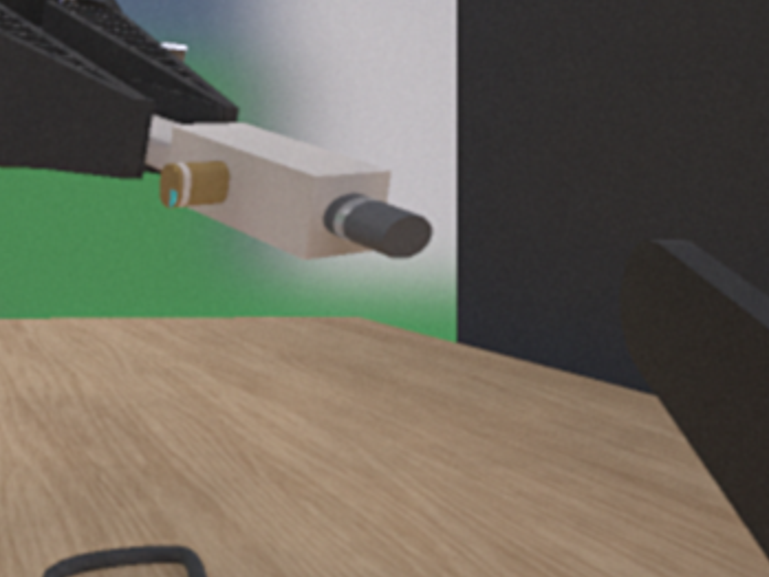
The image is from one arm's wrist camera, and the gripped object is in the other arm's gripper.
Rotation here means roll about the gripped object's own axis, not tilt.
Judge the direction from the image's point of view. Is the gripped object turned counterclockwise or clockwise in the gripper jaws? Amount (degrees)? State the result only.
Counterclockwise, 5°

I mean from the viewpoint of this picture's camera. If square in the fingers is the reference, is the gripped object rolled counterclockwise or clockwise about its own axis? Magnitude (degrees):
Counterclockwise, 5°

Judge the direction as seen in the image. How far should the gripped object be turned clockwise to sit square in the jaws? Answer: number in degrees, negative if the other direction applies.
5
